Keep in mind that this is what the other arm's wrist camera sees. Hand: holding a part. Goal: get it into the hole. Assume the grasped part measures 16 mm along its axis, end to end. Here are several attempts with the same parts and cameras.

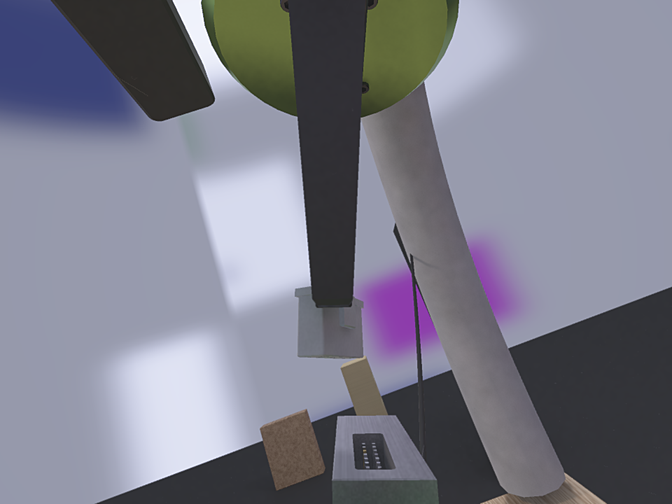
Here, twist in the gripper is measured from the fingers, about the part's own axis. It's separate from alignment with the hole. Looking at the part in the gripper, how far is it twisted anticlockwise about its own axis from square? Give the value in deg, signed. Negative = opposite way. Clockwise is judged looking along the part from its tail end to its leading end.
-27
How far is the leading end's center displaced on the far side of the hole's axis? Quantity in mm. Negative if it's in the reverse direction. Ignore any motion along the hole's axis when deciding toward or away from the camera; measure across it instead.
+4.6
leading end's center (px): (333, 357)
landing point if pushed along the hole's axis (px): (334, 442)

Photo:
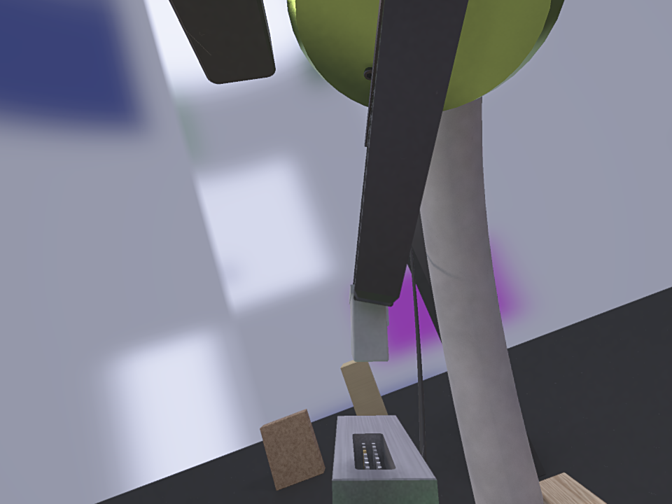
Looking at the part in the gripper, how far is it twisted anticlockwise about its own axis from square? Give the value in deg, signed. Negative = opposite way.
0
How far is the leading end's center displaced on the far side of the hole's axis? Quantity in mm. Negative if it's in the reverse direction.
0.0
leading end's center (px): (367, 358)
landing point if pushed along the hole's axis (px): (371, 448)

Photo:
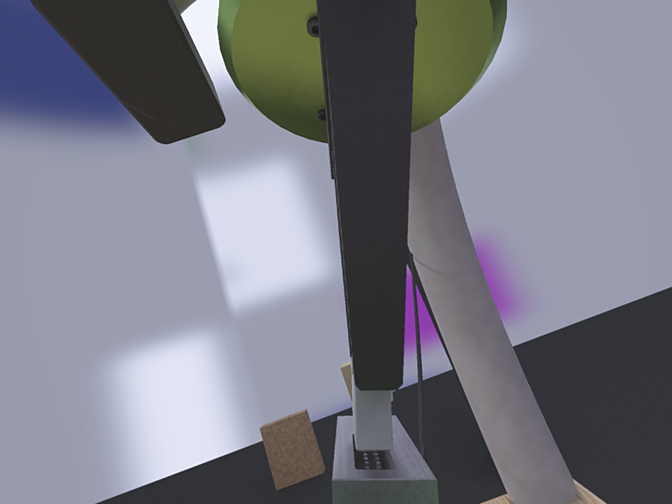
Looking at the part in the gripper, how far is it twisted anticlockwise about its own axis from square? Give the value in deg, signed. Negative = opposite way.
0
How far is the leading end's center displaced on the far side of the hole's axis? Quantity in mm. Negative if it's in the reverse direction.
0.0
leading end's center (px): (370, 433)
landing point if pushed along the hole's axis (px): (370, 448)

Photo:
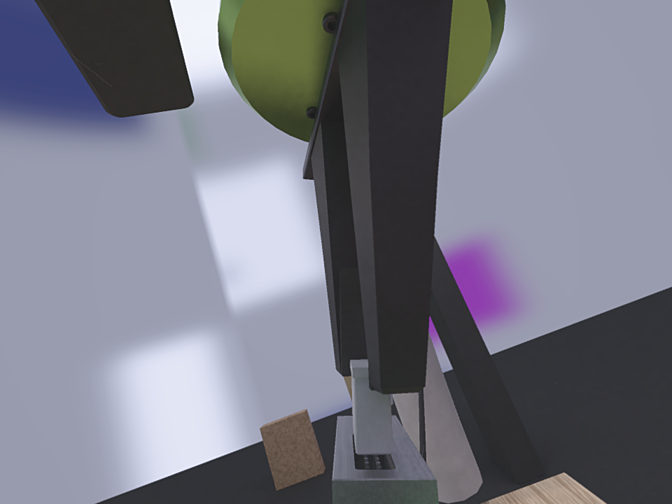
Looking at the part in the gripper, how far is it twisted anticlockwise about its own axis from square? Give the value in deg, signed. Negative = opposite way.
-14
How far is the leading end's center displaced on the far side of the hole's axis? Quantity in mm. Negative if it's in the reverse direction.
0.0
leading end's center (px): (370, 437)
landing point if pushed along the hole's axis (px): (370, 448)

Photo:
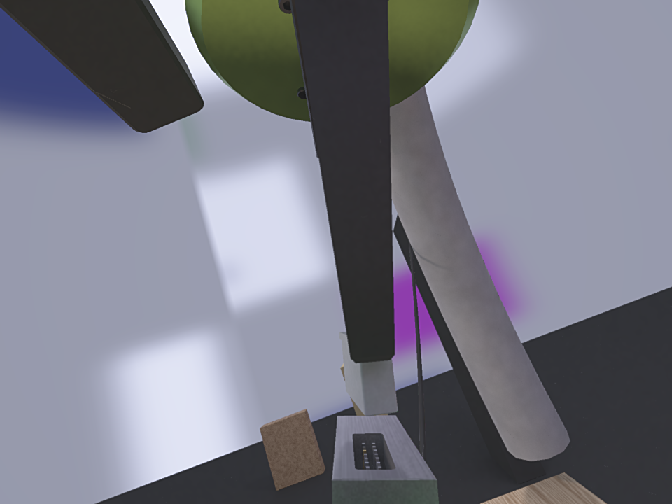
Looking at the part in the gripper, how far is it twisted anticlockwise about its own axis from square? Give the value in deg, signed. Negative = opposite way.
+10
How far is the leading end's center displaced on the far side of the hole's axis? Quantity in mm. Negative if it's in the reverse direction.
+4.0
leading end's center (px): (368, 400)
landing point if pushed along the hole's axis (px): (370, 443)

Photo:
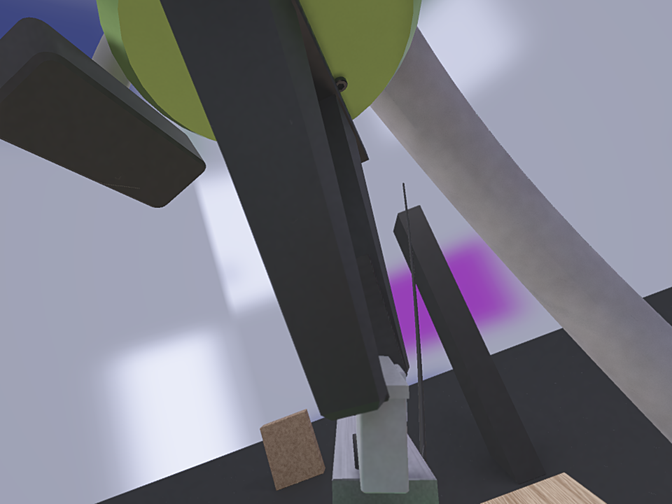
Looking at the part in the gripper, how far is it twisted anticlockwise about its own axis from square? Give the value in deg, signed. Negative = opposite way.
+17
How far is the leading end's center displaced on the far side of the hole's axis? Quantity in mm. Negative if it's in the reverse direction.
-13.5
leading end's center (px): (377, 456)
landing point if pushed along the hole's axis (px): (378, 473)

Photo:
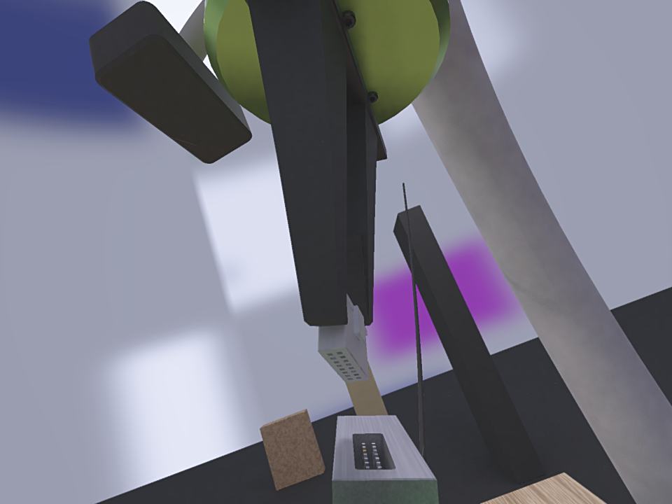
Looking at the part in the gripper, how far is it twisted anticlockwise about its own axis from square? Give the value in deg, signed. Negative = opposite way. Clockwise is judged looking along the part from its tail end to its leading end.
+2
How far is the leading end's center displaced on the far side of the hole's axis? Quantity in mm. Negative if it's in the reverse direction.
+7.8
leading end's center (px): (345, 367)
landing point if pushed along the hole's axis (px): (346, 438)
